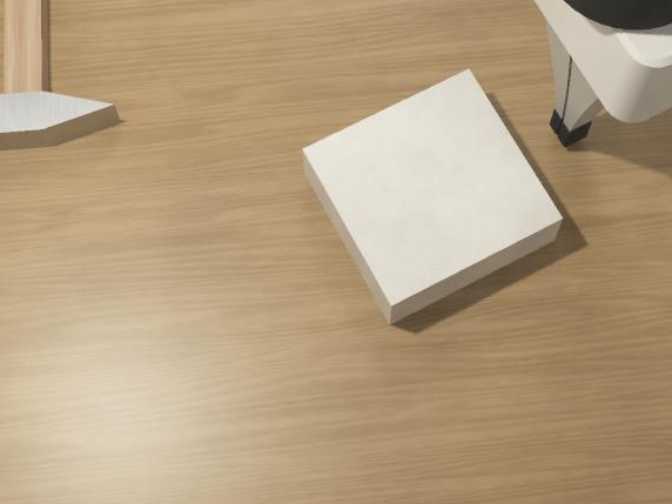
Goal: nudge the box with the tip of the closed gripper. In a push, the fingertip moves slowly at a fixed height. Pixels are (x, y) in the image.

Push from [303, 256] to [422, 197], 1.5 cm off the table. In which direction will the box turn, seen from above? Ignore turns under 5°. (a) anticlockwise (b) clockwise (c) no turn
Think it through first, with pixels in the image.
In the image, it goes mostly right.
The center of mass is at [429, 195].
The push's line passes through the center of mass.
Pushing right, through the center of mass, slides it with almost no turn.
Answer: c
